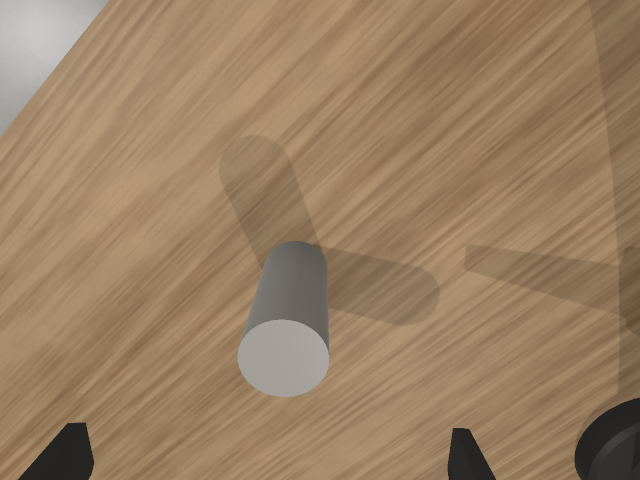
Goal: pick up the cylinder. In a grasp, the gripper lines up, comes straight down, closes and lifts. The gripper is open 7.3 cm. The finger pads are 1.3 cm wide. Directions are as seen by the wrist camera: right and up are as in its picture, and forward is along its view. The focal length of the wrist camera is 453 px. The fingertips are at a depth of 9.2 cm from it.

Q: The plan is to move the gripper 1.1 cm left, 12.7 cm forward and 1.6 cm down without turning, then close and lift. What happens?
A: It slips out as the fingers close.

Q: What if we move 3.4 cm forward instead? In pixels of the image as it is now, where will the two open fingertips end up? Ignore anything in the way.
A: [151, 388] and [415, 392]

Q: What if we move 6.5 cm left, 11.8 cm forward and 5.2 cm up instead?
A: [79, 217] and [236, 219]

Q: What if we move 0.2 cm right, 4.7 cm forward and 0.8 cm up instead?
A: [175, 349] and [413, 352]

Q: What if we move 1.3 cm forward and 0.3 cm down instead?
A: [119, 430] and [433, 434]

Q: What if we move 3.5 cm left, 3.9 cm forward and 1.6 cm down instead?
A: [36, 439] and [288, 442]

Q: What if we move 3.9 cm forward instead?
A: [158, 382] and [411, 386]

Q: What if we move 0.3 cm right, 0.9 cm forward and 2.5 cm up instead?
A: [125, 315] and [454, 319]
